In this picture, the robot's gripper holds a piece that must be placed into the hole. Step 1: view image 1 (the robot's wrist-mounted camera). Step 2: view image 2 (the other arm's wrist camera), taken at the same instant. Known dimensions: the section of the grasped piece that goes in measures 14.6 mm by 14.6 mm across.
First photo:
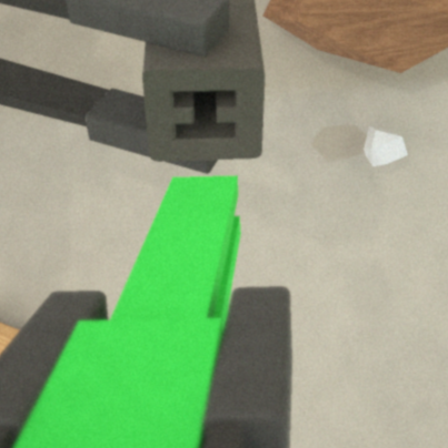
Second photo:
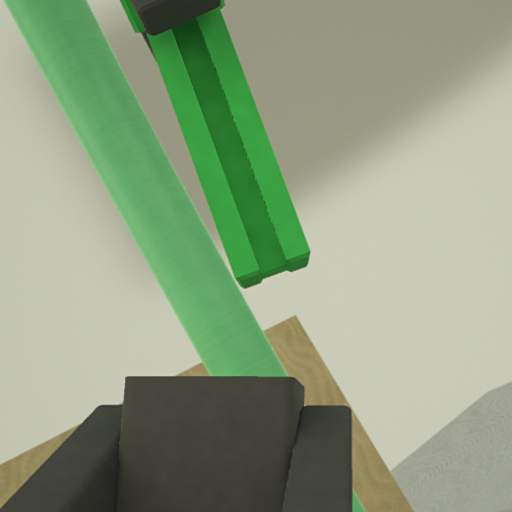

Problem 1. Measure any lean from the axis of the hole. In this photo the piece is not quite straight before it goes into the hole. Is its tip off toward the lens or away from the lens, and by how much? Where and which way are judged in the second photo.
Away from the lens, 4.7°
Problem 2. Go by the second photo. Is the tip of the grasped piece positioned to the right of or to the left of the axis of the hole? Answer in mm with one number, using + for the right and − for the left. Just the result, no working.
8.8
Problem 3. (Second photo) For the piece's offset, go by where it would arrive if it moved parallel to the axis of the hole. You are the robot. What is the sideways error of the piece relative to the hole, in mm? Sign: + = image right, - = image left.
+8.8 mm
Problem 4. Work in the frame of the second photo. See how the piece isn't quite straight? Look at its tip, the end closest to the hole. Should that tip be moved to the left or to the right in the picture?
Left
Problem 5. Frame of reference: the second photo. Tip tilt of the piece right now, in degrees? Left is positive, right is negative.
-21.7°
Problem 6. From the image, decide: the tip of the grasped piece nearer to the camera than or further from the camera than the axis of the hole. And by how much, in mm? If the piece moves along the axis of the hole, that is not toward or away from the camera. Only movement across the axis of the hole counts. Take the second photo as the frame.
1.4 mm nearer
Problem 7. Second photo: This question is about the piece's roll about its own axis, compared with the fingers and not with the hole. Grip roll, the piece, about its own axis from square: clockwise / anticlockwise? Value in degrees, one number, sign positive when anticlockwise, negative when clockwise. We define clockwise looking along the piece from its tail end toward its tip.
0.0
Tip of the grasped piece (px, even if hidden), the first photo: (207, 204)
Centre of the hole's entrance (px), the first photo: (205, 117)
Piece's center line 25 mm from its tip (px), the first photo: (191, 258)
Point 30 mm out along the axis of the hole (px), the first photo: (207, 205)
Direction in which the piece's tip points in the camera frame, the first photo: [0.00, -0.33, 0.95]
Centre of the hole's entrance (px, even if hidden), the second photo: (224, 382)
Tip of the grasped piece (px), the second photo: (275, 273)
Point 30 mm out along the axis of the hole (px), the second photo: (231, 228)
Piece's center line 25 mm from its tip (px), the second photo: (231, 155)
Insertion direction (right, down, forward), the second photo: [0.00, 0.97, -0.24]
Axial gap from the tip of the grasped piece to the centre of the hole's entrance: 20.9 mm
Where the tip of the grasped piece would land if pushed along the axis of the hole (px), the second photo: (272, 382)
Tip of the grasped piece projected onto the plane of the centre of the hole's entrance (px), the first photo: (206, 144)
